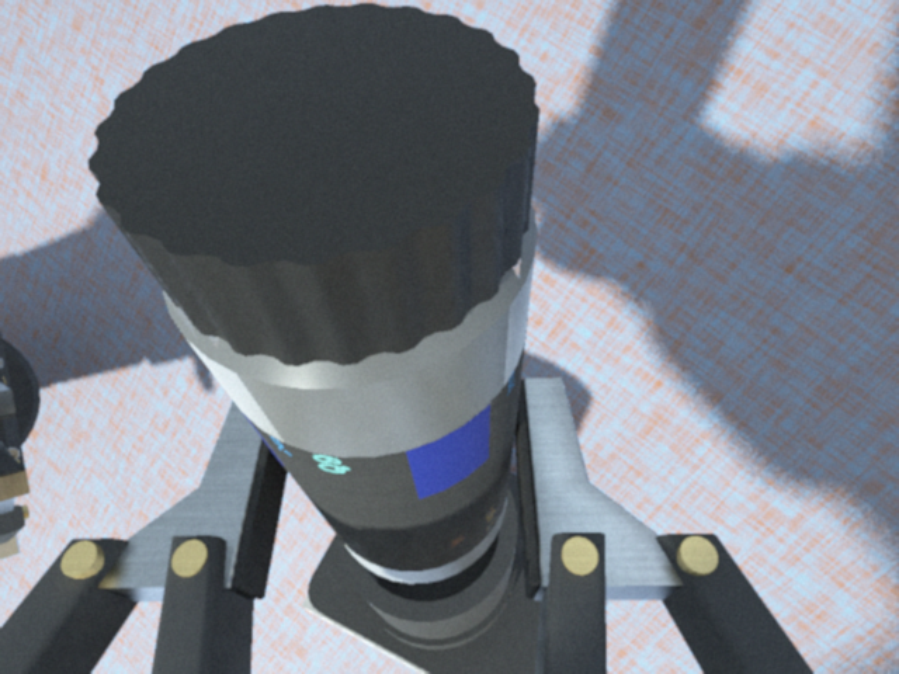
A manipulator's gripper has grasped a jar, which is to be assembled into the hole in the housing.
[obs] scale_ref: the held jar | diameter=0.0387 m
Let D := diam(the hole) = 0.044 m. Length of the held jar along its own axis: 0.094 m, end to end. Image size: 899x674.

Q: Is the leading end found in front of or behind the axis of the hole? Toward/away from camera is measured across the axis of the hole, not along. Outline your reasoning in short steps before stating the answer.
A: Leading end at (420, 492), hole at (427, 521)
Gap along the axis ≈ 44.9 mm
Pushed straight in, it lands at (434, 545)
Its miss has a component of 25.0 px toward the viewer
Scale that way ≈ 3.42 px/mm
Offset = 25.0 / 3.42 = 7.3 mm
So: in front
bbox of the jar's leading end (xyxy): [344, 423, 497, 574]
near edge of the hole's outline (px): (447, 598)
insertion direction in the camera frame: [0.05, 0.58, 0.81]
